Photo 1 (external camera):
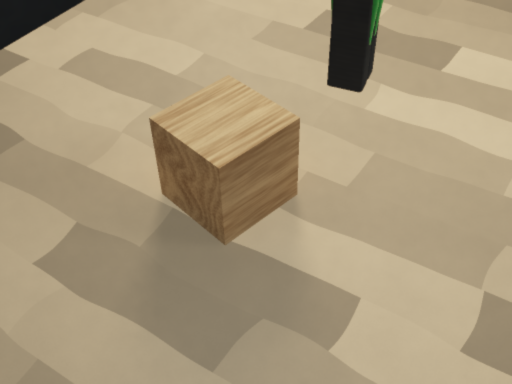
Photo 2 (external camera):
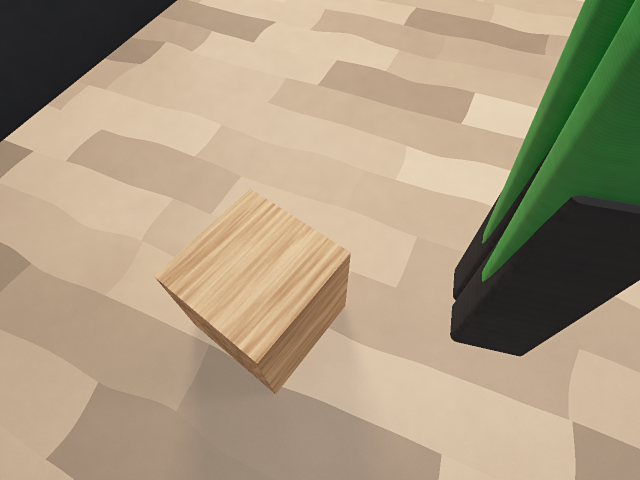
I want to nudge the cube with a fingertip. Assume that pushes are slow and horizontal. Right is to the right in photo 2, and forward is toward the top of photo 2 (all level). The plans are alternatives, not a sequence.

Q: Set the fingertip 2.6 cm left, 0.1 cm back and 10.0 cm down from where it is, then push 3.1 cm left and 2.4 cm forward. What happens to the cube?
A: It slides, and turns clockwise by about 15° (seen from above).

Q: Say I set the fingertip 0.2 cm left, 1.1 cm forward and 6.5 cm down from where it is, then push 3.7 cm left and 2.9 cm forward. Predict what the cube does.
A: It slides, and turns counterclockwise by about 15° (seen from above).

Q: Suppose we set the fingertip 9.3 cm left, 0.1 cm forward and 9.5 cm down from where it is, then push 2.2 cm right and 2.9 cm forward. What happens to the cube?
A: It slides along with almost no turn.
